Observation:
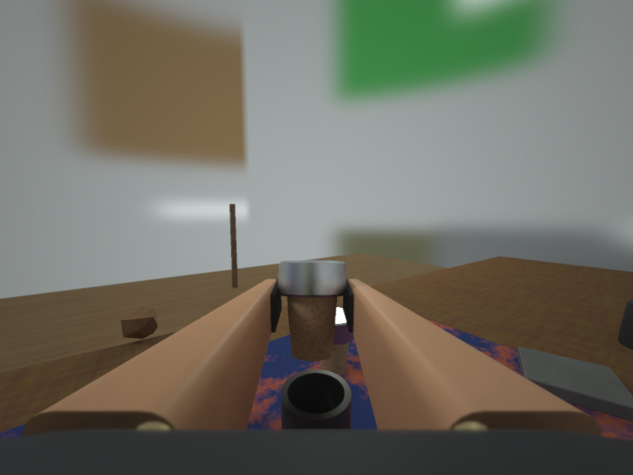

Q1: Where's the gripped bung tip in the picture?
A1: (312, 354)
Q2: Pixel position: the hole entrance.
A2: (315, 391)
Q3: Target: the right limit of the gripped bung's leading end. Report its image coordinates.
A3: (332, 354)
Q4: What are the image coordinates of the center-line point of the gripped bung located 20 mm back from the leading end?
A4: (312, 308)
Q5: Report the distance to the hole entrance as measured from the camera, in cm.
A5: 11.8 cm
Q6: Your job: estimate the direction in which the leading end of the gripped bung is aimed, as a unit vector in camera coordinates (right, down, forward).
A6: [0.00, 0.99, -0.16]
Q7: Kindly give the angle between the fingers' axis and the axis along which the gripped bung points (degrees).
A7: 107.3
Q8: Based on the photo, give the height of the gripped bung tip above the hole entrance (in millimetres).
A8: 8.5
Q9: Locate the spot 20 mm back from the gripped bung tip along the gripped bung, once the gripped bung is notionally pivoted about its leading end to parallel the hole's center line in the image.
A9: (311, 310)
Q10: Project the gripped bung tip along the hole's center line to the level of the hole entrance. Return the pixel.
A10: (312, 372)
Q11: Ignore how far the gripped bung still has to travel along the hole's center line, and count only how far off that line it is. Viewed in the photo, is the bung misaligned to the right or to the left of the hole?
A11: Left
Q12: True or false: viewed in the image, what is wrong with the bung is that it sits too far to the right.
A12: False
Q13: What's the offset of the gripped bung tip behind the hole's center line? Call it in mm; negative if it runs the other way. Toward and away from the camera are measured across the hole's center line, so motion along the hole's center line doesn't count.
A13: 11.6
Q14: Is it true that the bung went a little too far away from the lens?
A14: Yes
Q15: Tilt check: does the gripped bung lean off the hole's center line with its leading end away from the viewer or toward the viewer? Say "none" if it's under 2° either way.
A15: toward
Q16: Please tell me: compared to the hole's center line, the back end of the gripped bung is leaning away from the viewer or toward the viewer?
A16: away
